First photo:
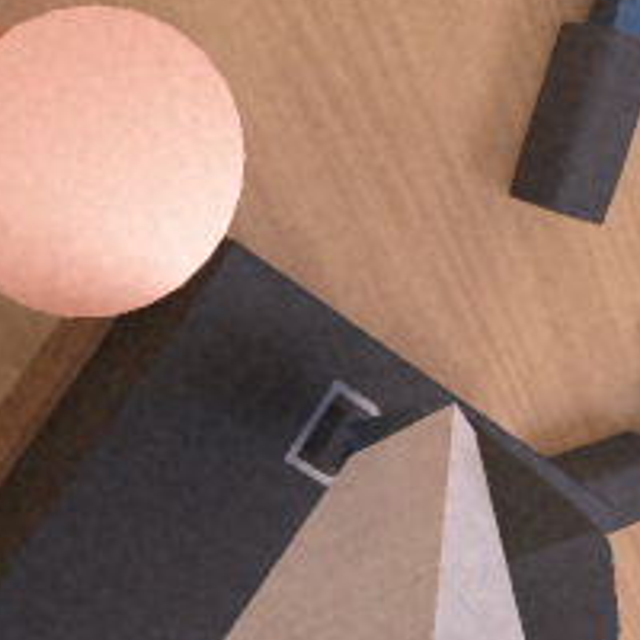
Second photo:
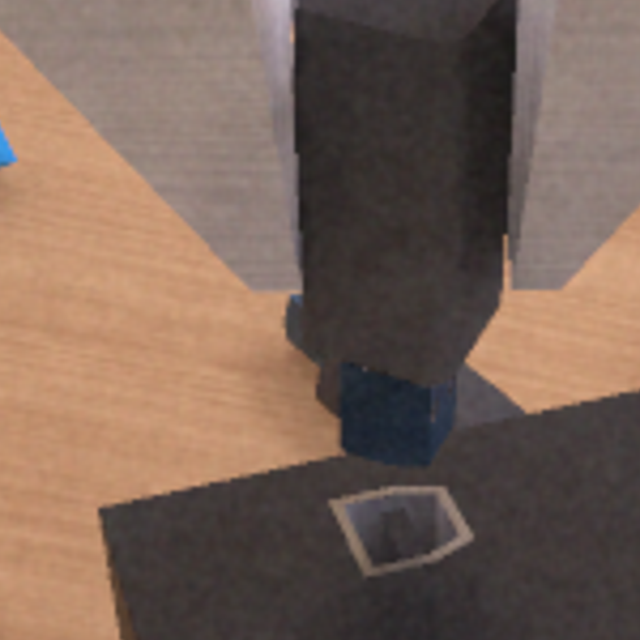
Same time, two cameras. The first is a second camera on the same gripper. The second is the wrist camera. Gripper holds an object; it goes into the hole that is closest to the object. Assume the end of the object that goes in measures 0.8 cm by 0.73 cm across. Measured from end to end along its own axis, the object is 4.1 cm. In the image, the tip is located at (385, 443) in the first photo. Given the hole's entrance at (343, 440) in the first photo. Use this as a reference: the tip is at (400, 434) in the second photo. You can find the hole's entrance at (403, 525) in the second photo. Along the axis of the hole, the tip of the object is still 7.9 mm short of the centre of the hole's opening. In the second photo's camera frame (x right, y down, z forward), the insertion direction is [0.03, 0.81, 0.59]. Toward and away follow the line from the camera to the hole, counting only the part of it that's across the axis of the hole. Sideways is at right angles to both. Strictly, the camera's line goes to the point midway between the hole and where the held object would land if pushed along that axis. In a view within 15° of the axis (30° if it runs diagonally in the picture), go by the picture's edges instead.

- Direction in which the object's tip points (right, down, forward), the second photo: [-0.01, 0.72, 0.69]
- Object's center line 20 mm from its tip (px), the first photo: (453, 513)
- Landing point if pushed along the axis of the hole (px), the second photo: (403, 509)
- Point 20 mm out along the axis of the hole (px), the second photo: (395, 324)
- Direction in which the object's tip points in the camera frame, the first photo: [-0.44, -0.24, 0.87]
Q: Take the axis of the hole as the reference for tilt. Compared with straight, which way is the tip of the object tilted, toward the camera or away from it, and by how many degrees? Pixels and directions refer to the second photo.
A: Away from the camera, 8°
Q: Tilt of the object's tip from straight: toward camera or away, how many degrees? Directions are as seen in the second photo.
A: Away, 8°
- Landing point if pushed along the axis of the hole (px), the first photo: (357, 428)
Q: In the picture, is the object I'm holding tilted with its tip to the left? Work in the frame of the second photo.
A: Yes
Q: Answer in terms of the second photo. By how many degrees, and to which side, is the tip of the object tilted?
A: 2° to the left
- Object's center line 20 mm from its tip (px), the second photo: (404, 239)
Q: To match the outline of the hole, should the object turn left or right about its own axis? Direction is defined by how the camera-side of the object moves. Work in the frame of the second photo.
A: Right
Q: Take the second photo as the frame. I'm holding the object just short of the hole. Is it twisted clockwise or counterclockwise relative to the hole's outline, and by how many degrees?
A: Clockwise, 42 degrees.
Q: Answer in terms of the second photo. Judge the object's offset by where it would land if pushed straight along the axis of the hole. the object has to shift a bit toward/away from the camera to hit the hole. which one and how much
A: toward, 2 mm
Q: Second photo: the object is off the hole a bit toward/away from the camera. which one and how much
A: away, 2 mm
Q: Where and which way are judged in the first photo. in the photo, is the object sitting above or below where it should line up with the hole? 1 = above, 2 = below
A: 1
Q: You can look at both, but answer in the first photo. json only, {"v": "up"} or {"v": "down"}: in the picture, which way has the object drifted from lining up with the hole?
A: {"v": "up"}
